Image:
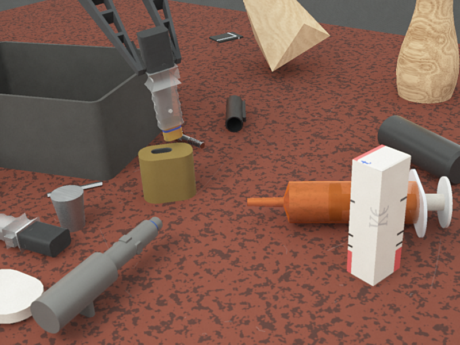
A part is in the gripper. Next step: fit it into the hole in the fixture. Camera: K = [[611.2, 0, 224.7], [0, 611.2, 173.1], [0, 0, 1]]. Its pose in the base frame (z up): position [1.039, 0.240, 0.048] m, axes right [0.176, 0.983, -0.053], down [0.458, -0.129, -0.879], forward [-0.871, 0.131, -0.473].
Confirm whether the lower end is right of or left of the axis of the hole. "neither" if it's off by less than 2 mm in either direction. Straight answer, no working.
Right
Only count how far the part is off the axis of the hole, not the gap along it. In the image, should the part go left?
Yes
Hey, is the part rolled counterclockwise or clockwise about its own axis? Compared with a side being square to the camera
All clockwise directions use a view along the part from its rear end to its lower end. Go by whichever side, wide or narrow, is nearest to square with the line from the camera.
Counterclockwise
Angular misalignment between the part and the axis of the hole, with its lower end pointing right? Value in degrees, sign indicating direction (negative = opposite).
5
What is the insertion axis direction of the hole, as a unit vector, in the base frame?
[0.00, 0.00, -1.00]
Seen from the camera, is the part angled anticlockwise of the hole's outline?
Yes
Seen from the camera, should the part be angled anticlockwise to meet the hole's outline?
No
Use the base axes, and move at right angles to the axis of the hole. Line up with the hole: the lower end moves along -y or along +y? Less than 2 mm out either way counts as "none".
-y
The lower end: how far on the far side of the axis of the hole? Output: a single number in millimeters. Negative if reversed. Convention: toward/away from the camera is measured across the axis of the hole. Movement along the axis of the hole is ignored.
5.0
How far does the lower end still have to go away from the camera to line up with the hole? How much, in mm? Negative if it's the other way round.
-5.0
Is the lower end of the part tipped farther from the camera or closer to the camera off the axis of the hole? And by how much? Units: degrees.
6 deg farther
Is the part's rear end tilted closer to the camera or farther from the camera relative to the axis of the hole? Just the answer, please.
Closer
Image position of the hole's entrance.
(161, 150)
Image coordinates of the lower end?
(173, 137)
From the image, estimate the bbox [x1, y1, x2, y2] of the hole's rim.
[151, 147, 171, 153]
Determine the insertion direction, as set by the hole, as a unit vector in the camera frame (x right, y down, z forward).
[0.05, 0.88, 0.47]
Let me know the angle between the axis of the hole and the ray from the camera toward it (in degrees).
64
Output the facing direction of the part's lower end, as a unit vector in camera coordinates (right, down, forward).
[0.12, 0.81, 0.57]
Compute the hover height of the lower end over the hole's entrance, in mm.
5.8
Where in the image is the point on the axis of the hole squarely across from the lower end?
(160, 142)
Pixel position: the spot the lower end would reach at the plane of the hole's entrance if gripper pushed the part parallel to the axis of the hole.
(174, 145)
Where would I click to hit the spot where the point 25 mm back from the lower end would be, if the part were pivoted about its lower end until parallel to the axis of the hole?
(169, 100)
